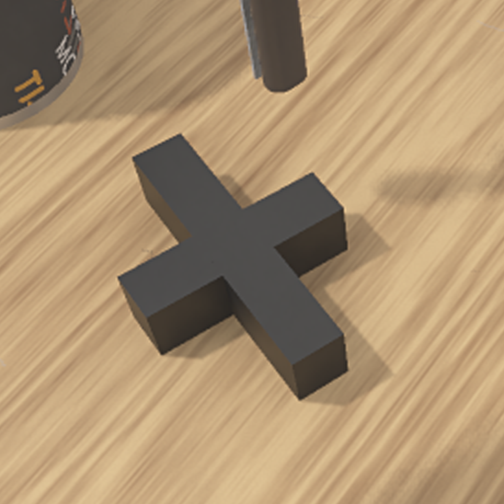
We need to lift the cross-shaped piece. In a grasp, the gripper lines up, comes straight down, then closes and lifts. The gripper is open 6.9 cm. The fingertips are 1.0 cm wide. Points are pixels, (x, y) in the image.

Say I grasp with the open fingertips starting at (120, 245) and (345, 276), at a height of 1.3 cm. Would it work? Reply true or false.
true
